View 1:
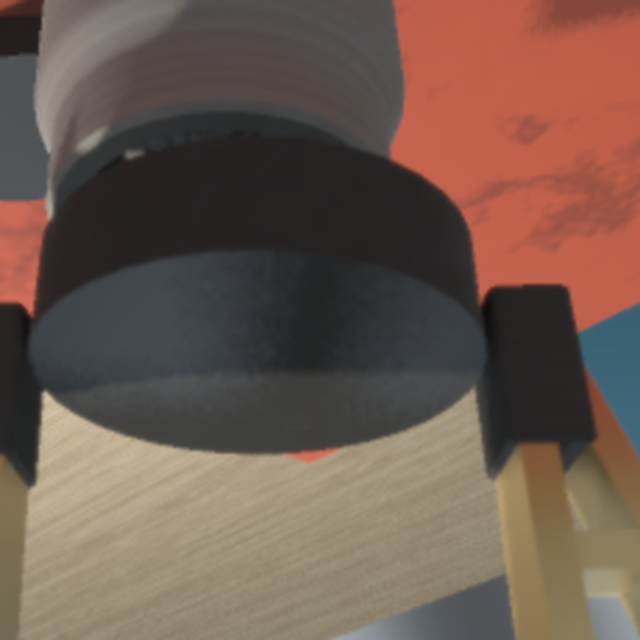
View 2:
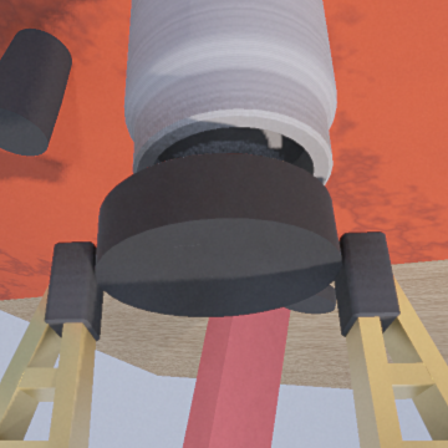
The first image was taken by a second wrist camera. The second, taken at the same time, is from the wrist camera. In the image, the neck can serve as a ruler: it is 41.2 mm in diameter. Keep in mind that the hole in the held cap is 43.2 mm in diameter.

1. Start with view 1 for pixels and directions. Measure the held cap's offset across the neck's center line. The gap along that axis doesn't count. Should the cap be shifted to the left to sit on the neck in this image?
Yes

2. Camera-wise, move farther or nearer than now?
Farther

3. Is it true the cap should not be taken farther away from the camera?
No

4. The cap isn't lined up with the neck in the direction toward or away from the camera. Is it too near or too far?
Too near

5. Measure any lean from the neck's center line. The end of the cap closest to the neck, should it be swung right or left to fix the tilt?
It should be swung left.

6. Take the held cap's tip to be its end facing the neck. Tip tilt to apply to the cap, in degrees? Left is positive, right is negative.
+2°
